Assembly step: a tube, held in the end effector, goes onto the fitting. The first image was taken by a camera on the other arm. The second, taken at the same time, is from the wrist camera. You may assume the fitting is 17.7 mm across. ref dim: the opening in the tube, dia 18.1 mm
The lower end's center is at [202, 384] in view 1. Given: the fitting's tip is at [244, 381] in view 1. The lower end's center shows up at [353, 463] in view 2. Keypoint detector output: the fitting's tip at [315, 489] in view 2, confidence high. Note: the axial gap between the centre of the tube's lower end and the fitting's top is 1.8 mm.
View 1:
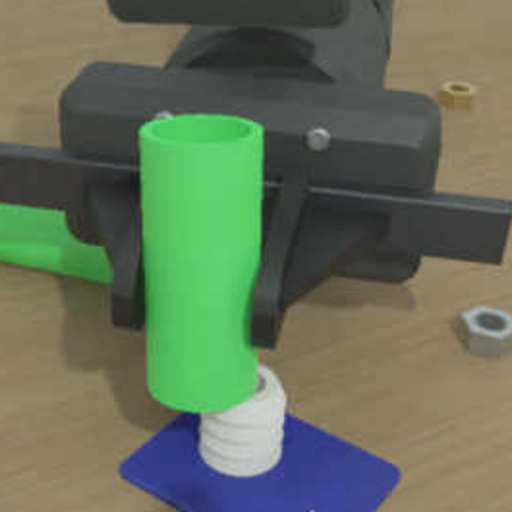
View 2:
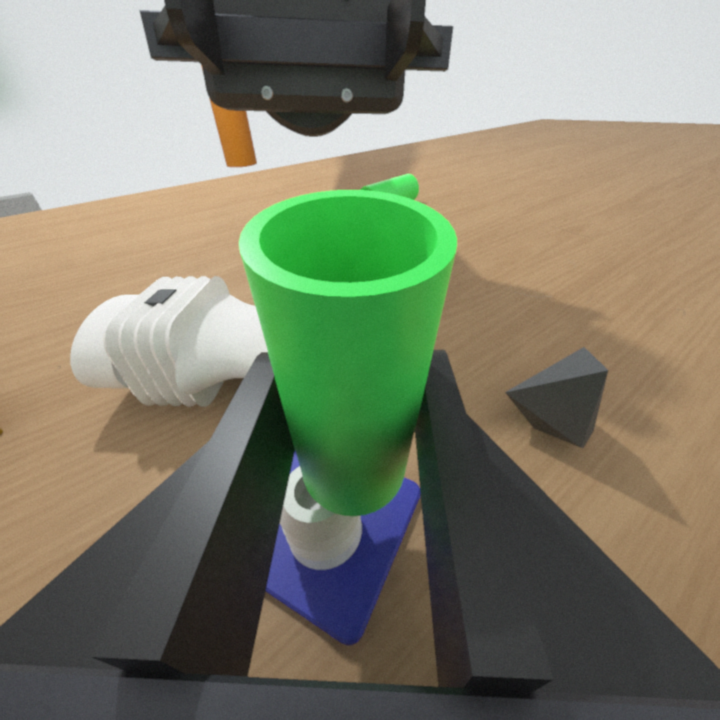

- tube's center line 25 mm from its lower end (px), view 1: [202, 269]
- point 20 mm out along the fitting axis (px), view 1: [250, 300]
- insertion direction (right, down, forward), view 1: [-0.03, 0.84, 0.54]
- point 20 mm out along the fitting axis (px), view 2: [299, 426]
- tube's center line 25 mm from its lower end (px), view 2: [352, 392]
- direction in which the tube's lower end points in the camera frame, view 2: [0.00, 0.68, 0.73]
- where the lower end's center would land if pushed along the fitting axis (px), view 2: [354, 468]
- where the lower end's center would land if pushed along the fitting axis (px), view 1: [202, 391]

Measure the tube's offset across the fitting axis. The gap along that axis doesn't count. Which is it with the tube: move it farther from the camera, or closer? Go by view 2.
Move it closer to the camera, 2.9 mm.

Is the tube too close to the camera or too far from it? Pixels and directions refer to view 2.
Too far

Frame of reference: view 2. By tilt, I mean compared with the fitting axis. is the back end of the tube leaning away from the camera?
no

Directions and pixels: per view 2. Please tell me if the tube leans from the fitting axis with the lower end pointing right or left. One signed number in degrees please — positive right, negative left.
-1

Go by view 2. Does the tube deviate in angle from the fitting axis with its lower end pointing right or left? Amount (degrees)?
1° left

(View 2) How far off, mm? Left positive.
-8.9 mm

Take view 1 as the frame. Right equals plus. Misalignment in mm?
-8.5 mm

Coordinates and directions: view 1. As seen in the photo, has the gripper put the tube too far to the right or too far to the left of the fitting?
It has put it too far to the left.
